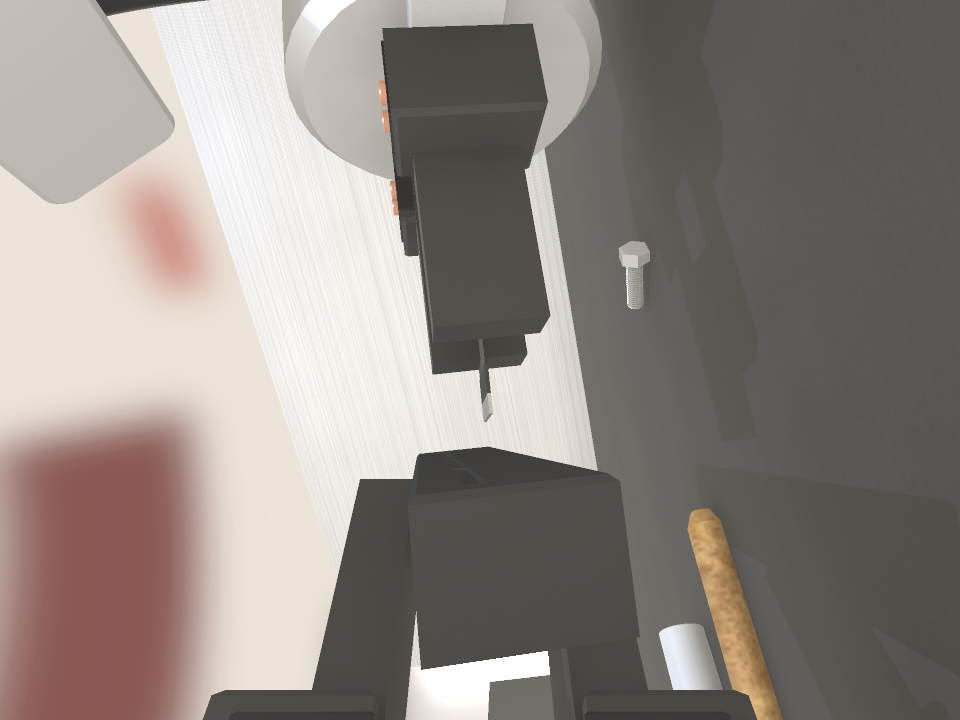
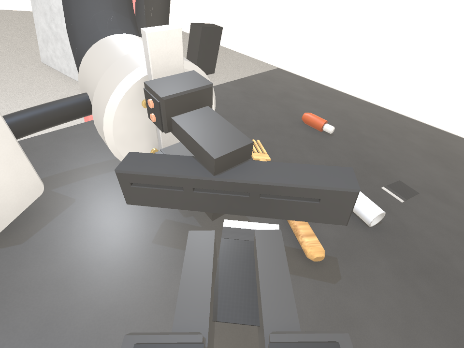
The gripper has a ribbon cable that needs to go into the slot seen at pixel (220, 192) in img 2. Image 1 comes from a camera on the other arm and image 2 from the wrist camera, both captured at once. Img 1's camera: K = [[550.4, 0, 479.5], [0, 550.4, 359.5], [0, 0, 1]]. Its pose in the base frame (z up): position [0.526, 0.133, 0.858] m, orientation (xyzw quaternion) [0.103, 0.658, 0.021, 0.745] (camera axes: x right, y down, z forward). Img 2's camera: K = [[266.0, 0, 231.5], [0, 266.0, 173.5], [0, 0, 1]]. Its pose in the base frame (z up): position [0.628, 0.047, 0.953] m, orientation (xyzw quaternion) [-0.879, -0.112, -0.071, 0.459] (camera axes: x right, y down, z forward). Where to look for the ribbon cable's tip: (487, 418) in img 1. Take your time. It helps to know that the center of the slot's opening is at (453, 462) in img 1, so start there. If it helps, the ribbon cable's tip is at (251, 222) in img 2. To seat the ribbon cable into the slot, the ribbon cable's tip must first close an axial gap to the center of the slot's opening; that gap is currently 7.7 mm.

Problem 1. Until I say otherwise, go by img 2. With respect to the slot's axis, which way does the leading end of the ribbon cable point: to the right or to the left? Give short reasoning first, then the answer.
Leading end at (251, 222)
30 mm back along its center line: (248, 288)
If it were straight, that would be at (243, 287)
The difference has a component of 5.2 px to the right
At about 2.9 px/mm, that's 5.2 / 2.9 = 1.8 mm
Its tail end leans asin(1.8 / 30) = 3° that way, so its leading end points to the left
Final answer: left
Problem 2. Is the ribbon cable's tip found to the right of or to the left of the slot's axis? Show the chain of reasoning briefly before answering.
Leading end at (251, 222), slot at (220, 192)
Gap along the axis ≈ 7.7 mm
Pushed straight in, it lands at (252, 210)
Its miss has a component of 34.9 px to the right
Scale that way ≈ 2.22 px/mm
Offset = 34.9 / 2.22 = 15.7 mm
Final answer: right
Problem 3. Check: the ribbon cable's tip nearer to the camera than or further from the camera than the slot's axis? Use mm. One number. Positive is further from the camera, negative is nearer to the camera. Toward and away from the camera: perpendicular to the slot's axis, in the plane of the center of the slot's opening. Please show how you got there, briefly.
Img 2: leading end at (251, 222), slot at (220, 192)
Img 1: leading end at (487, 418), slot at (453, 462)
Let g be the gap along the axis, d the offset away from img 2's camera, and s the offset to the right in img 2
s ≈ 15.7 mm
In img 2 it looks 9.1 mm out along the axis: 0.68 g + 0.73 d - 0.07 s = 9.1
In img 1 it looks 8.5 mm out along the axis: 1.0 g - 0.01 d + 0.06 s = 8.5
Solving: g = 7.6 mm, d = 6.9 mm
Final answer: 6.9
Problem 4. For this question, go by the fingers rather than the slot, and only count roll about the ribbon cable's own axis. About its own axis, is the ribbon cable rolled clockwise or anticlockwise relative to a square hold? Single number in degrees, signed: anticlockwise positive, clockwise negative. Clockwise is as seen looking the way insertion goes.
-3
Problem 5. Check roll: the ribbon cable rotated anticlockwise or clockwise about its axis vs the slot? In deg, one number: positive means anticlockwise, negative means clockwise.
-3
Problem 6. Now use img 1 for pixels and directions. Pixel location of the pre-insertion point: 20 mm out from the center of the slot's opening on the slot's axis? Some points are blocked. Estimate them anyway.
(443, 356)
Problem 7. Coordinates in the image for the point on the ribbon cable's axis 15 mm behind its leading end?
(480, 350)
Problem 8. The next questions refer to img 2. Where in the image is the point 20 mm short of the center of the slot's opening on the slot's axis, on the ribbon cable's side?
(211, 226)
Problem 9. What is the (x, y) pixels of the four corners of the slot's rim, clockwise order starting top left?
(193, 188), (249, 193), (248, 196), (193, 191)
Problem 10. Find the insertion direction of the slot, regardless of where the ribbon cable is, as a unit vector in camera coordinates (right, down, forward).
[0.15, -0.61, 0.78]
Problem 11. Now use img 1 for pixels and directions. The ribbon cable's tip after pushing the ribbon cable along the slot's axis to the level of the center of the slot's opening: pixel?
(491, 453)
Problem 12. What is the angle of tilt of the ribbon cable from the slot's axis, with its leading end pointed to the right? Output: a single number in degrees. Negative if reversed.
0
